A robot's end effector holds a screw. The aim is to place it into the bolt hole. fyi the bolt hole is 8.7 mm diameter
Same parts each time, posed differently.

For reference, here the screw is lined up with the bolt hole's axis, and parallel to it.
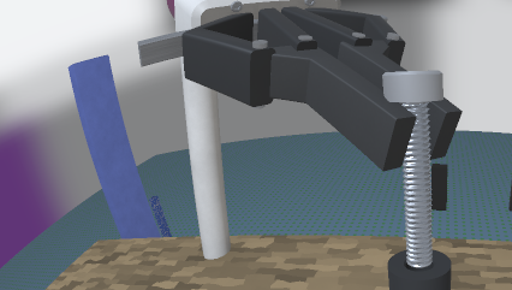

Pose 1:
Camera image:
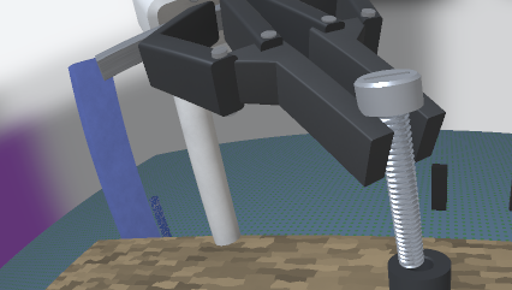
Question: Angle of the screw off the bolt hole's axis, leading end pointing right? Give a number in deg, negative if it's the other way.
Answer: 4
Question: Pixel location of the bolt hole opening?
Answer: [419, 263]
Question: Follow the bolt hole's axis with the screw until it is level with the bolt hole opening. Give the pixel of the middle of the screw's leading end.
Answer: [411, 263]
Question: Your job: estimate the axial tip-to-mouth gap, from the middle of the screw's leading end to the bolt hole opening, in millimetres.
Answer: 0.9 mm

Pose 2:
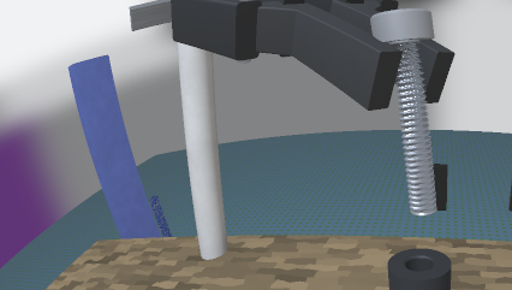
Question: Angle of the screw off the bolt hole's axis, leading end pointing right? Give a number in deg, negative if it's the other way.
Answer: 4
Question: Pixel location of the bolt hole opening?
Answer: [419, 263]
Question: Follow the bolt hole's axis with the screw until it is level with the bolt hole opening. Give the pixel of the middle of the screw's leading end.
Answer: [424, 260]
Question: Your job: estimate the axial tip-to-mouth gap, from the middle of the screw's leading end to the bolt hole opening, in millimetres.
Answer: 16.3 mm

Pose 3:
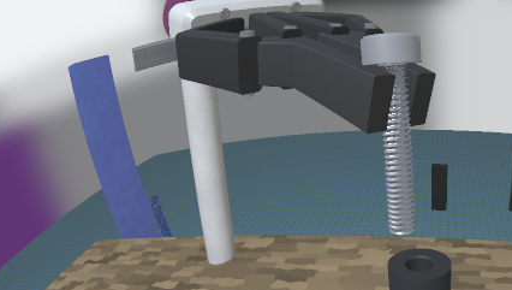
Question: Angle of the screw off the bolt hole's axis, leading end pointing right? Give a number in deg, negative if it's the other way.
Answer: 0
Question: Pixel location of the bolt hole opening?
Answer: [419, 263]
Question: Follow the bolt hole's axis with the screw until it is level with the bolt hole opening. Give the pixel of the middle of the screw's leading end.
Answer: [403, 260]
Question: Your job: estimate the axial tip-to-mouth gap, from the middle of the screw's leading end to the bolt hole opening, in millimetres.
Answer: 10.3 mm
